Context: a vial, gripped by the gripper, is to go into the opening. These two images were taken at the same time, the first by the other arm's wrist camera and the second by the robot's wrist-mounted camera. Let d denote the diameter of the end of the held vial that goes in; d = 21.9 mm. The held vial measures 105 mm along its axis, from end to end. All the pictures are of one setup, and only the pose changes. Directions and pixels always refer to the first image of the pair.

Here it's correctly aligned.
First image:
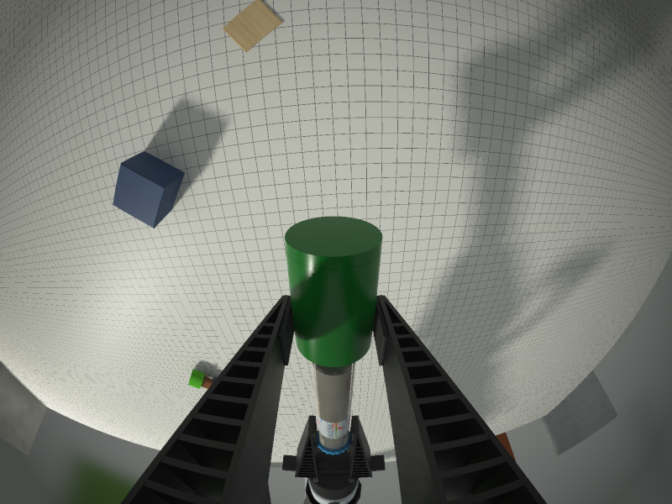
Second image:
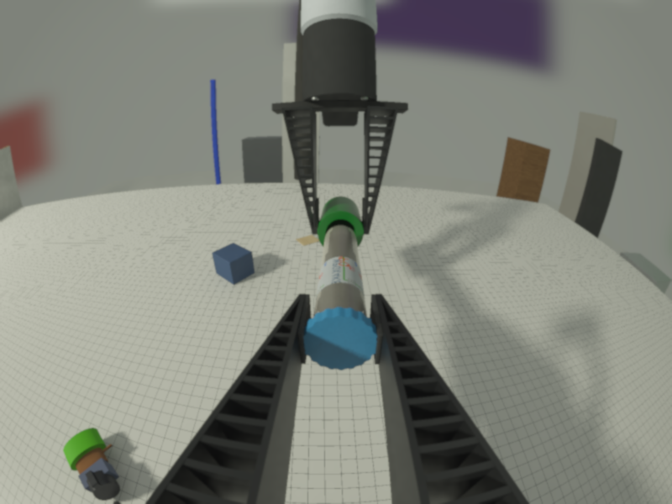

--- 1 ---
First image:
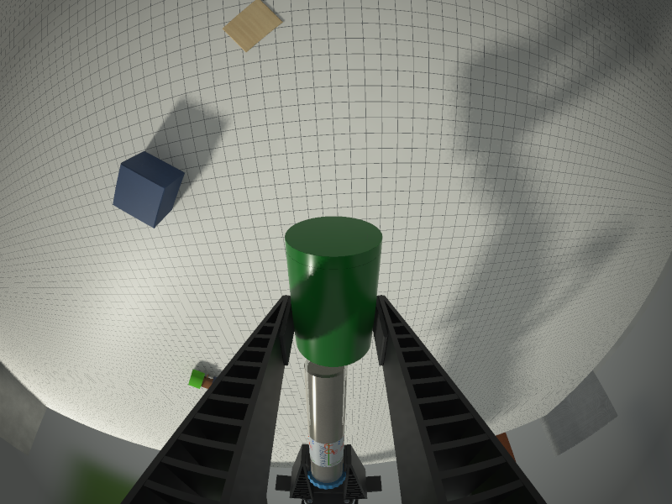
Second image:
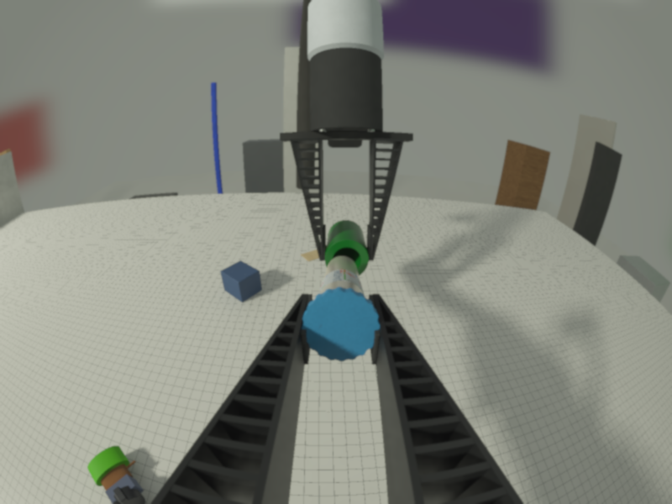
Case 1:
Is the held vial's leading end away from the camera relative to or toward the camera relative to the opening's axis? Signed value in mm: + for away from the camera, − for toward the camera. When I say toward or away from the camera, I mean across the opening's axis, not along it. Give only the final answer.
-0.2
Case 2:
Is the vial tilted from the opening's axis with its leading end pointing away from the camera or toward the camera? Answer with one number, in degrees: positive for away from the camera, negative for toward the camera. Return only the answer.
+16
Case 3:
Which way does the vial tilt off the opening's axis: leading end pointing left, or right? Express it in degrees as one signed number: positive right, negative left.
+1
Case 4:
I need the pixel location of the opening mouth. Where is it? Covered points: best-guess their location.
(333, 338)
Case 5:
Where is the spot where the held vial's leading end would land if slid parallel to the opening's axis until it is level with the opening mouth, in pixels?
(325, 338)
